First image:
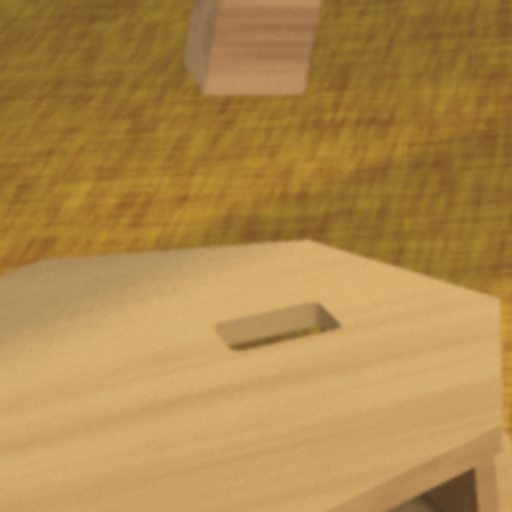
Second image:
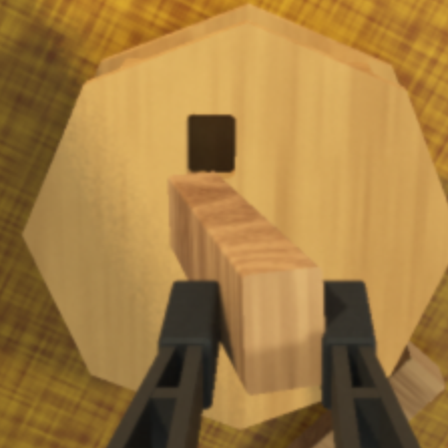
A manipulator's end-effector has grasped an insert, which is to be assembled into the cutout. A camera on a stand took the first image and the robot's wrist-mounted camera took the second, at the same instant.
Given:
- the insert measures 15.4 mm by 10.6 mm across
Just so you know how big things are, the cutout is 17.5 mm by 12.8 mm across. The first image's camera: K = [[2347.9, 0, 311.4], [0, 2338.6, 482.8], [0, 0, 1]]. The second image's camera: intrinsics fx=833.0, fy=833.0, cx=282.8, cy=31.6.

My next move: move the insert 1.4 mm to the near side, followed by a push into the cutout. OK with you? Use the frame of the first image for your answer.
Not yet. Swing the insert's rear end 15.1° left and 10.1° to the far side, pivoting on its leading end. Then make that move, and push it straight in.
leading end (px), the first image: (243, 77)
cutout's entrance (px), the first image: (276, 326)
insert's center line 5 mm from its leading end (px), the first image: (249, 45)
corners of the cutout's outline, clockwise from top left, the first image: (209, 324), (317, 300), (344, 327), (233, 353)
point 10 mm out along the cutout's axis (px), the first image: (269, 264)
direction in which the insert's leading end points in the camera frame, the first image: [-0.17, 0.80, 0.57]
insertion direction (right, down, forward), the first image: [0.11, 0.89, 0.44]
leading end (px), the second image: (193, 209)
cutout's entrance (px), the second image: (210, 146)
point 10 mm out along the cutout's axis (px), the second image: (208, 160)
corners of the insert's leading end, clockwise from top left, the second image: (167, 175), (217, 171), (219, 242), (169, 247)
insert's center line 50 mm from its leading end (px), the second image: (244, 277)
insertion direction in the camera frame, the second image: [-0.03, -0.21, 0.98]
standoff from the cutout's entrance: 38.7 mm
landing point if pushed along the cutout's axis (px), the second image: (205, 146)
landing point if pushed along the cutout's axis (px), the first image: (273, 322)
